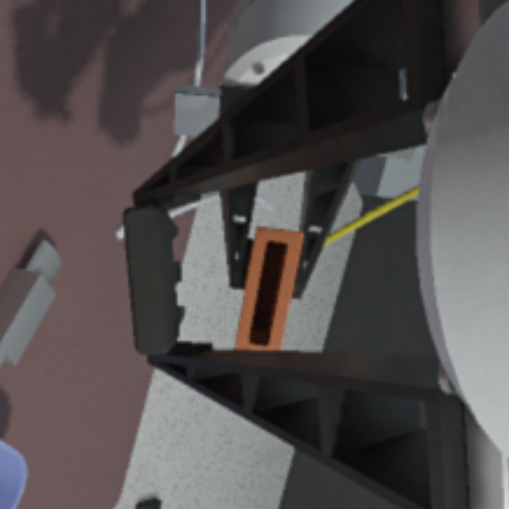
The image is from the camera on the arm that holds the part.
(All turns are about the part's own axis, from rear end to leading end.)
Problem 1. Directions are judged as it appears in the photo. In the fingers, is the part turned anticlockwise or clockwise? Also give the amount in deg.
0°
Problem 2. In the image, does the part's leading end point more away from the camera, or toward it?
away
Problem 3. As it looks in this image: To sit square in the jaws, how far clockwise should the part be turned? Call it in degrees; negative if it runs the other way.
0
